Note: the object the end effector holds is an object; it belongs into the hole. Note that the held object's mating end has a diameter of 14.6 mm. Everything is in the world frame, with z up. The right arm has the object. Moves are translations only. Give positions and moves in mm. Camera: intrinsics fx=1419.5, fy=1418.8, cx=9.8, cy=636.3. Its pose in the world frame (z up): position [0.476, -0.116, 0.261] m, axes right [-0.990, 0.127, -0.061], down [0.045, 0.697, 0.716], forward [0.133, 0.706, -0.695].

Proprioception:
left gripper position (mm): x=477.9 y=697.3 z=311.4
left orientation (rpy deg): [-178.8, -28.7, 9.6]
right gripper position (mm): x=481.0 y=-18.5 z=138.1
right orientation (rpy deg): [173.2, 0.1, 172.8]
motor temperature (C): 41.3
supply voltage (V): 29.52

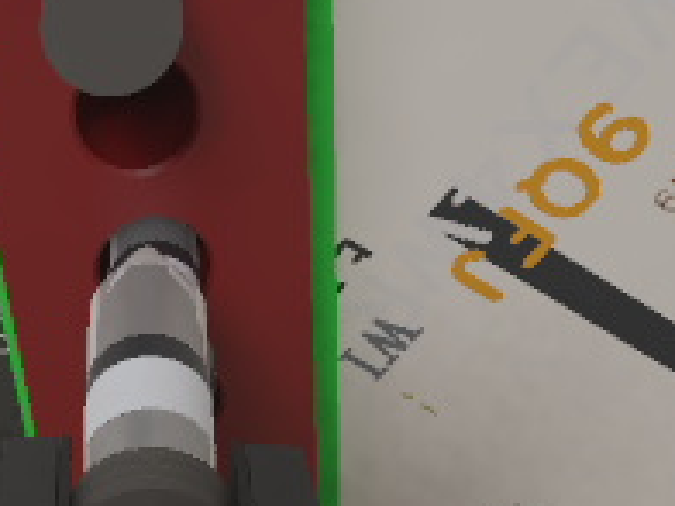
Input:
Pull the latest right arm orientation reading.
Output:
[173.2, 0.1, 172.8]
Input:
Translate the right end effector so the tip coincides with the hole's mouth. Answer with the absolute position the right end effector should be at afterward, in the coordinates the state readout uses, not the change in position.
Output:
x=482.3 y=-19.6 z=99.0
